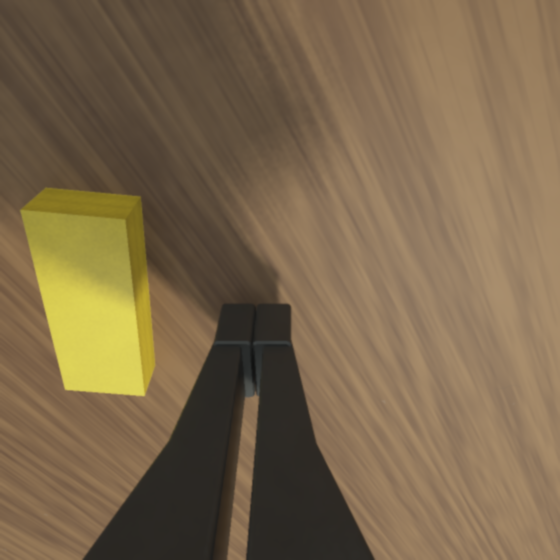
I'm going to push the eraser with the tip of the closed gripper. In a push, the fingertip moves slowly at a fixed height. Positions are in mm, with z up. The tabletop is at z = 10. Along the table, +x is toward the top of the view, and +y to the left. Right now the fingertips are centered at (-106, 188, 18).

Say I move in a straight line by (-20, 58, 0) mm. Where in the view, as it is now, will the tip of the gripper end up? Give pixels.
(71, 376)

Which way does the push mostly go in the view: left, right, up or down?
left

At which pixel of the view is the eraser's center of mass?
(99, 301)

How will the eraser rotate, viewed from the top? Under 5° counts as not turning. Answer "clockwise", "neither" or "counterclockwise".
clockwise
